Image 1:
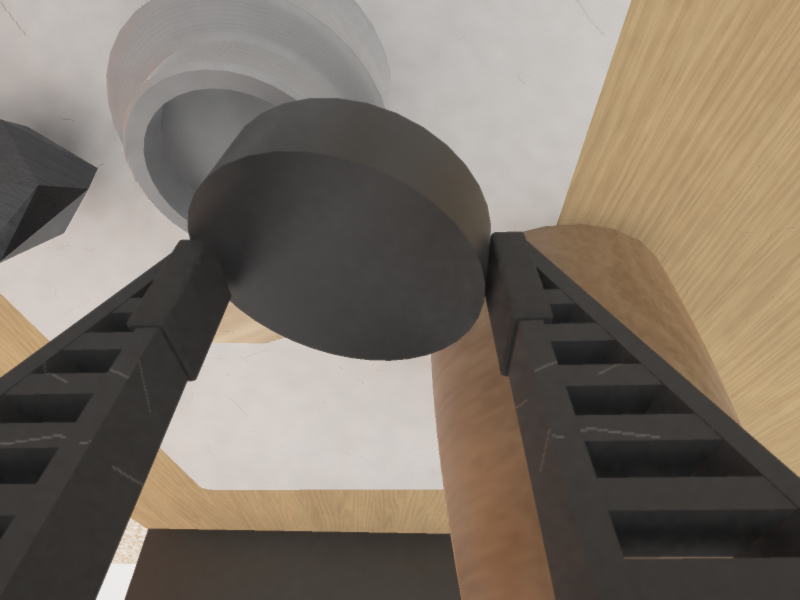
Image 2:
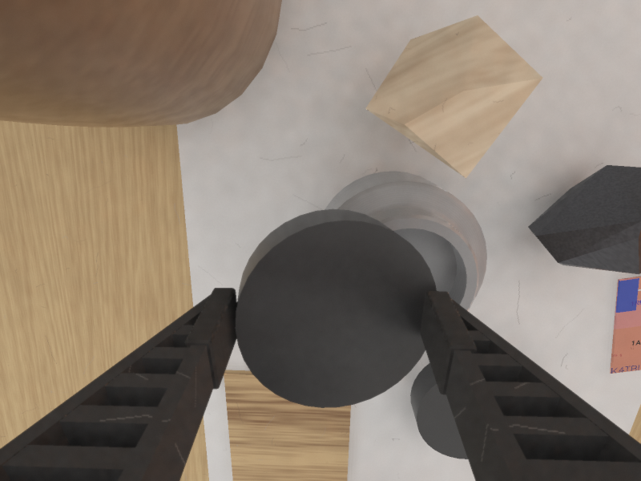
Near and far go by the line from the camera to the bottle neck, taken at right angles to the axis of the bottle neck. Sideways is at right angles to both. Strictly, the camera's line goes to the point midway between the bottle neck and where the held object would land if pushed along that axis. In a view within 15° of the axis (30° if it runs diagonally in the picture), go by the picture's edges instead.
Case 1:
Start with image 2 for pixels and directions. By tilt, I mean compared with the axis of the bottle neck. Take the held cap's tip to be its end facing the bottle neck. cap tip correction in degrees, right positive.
11
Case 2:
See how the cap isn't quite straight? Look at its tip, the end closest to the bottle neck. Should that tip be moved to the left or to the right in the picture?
Right
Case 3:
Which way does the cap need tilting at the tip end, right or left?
Right
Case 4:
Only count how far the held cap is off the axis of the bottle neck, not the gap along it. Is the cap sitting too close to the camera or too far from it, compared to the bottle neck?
Too close
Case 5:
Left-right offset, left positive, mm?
23.8 mm
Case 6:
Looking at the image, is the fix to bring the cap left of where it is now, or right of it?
The fix is to bring it right.
